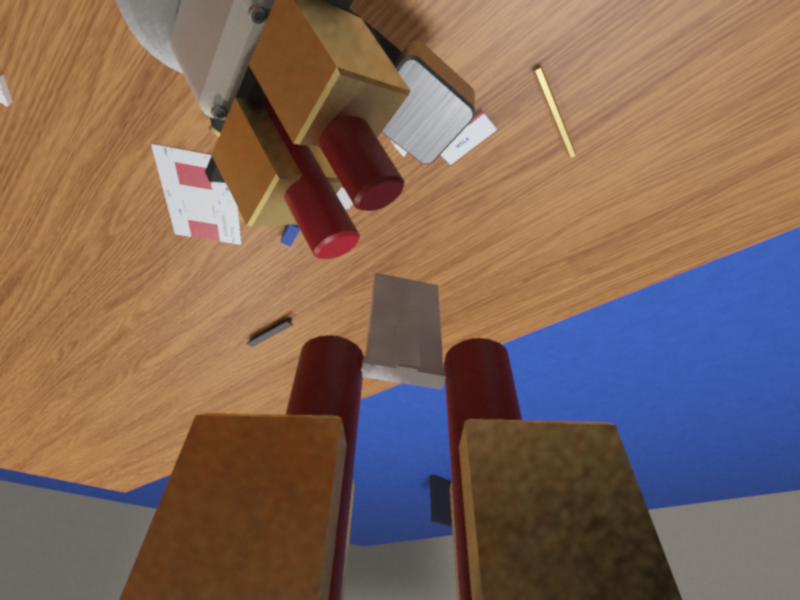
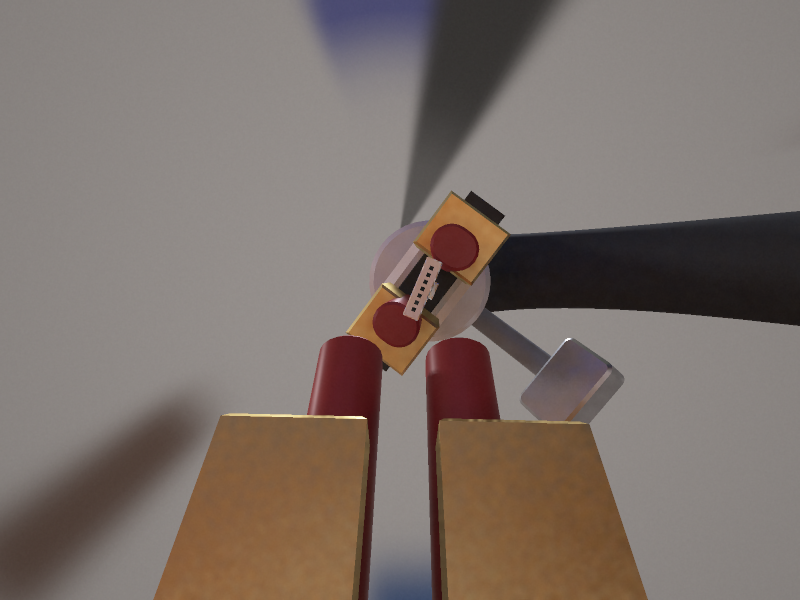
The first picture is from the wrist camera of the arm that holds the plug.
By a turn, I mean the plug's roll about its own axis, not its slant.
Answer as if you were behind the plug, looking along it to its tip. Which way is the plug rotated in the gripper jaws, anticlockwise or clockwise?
Clockwise

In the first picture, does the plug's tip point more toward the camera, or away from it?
Away

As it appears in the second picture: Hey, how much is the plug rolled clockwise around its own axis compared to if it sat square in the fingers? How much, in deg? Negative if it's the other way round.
-14
